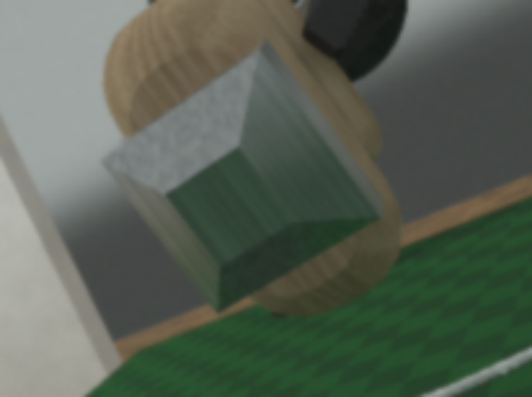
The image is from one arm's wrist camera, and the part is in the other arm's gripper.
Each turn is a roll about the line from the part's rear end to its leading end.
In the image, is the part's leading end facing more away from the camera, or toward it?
toward
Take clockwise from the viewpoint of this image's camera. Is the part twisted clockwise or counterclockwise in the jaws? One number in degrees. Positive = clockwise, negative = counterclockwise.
18
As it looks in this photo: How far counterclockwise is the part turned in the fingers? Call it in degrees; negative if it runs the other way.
-18
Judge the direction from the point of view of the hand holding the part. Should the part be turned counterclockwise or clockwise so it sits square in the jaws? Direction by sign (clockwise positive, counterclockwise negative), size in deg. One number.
18
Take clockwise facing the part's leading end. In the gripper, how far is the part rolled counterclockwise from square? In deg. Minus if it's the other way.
-18
